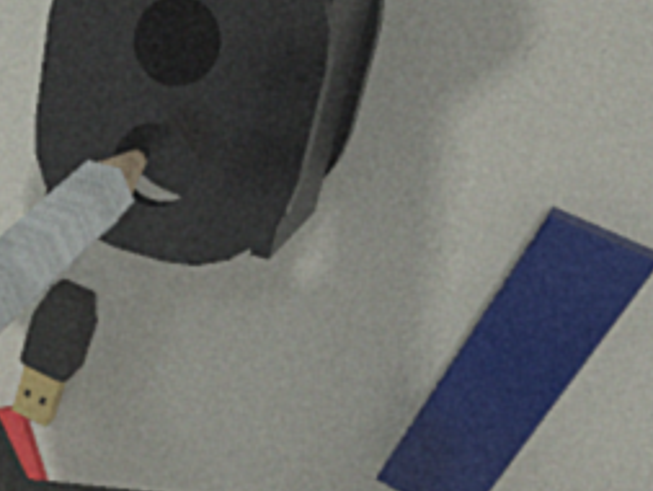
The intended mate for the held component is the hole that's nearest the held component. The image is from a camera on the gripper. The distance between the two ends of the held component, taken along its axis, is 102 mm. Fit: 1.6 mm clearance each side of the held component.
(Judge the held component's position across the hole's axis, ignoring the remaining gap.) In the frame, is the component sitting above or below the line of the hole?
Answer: Above
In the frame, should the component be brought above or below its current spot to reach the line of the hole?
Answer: Below
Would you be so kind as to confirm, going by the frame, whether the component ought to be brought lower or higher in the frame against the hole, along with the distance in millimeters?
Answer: Lower, 3 mm
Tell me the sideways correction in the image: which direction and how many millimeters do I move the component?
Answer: Right, 1 mm
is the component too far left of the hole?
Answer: yes
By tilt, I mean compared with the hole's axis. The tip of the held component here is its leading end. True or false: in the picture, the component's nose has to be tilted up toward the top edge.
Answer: False
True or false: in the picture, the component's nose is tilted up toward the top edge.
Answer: True
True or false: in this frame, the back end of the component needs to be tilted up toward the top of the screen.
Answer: True
